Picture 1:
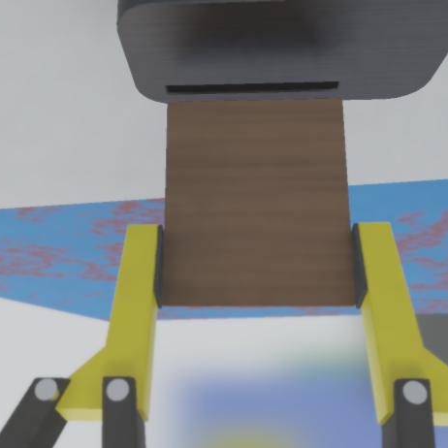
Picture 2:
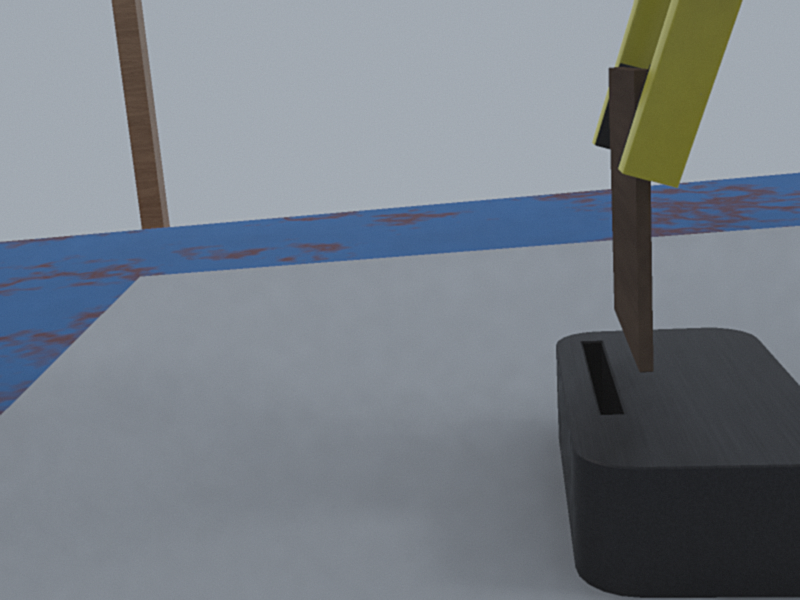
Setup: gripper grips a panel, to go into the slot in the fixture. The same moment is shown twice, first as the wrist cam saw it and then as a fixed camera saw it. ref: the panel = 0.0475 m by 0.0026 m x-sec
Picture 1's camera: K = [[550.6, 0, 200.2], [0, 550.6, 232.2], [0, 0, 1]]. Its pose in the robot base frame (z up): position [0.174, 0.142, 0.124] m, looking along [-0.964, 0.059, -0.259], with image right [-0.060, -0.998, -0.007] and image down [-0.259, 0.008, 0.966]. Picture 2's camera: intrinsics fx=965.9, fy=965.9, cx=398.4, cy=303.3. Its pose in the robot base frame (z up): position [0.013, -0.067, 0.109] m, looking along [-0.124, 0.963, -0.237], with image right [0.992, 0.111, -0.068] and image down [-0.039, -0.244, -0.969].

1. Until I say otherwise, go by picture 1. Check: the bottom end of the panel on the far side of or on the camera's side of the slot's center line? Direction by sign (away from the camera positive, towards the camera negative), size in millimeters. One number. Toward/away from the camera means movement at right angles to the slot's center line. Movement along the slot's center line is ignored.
-6.5
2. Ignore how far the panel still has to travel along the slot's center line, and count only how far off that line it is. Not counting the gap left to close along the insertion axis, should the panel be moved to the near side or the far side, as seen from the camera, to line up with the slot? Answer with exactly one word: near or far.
far
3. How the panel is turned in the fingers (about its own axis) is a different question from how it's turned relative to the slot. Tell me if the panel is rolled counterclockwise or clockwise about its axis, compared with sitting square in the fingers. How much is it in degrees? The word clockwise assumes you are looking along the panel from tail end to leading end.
0 degrees
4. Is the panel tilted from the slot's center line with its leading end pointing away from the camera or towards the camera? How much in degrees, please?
0 degrees
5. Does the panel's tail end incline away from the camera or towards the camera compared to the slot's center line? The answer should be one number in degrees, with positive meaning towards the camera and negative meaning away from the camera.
0
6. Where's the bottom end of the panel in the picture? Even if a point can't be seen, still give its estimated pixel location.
(253, 101)
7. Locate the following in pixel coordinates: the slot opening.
(251, 88)
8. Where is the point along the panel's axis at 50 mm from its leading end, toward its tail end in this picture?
(257, 282)
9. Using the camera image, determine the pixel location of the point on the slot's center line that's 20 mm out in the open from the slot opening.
(253, 152)
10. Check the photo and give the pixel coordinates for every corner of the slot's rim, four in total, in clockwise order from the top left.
(166, 86), (339, 82), (336, 90), (167, 94)
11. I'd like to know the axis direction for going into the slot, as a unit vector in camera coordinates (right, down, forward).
[0.01, -0.97, 0.26]
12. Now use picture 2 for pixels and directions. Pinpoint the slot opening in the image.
(601, 373)
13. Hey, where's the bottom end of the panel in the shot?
(631, 337)
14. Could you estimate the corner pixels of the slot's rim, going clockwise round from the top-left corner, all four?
(582, 341), (601, 341), (624, 413), (600, 414)
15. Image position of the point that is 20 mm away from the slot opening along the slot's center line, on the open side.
(599, 283)
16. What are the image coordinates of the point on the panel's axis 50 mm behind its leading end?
(626, 98)
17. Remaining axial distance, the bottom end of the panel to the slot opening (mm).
7.9 mm
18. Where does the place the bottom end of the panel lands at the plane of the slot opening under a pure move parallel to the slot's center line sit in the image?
(632, 372)
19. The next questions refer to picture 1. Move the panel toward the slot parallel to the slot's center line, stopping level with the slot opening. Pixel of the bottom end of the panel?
(253, 76)
